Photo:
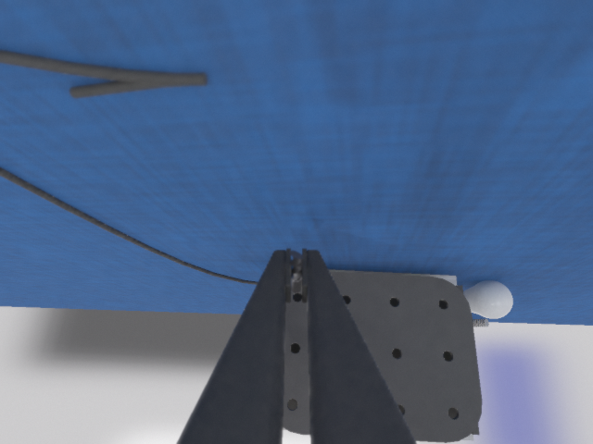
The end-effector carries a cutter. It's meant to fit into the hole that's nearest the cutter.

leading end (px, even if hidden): (296, 288)
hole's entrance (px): (297, 297)
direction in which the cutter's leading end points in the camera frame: [0.00, 0.36, 0.93]
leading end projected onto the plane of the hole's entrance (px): (296, 297)
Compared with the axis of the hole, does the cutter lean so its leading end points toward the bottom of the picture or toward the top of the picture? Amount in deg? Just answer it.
0 deg
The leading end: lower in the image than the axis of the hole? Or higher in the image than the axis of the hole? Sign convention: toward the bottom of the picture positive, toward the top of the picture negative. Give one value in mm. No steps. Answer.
0.3
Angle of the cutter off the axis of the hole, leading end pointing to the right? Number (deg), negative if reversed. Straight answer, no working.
0
